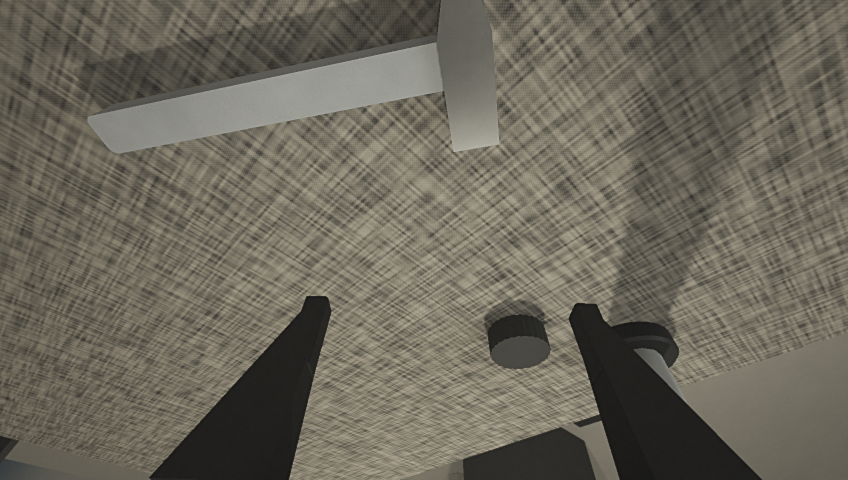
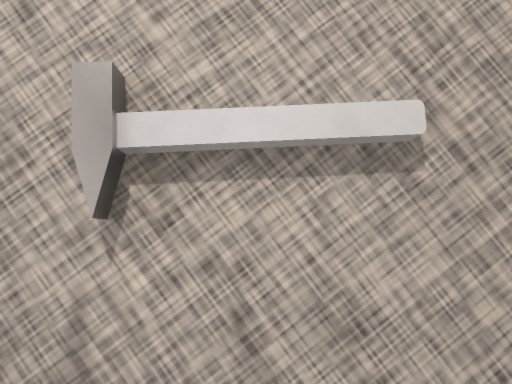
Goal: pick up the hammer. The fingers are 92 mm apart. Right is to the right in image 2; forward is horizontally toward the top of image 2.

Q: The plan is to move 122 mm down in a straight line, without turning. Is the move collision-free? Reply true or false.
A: true
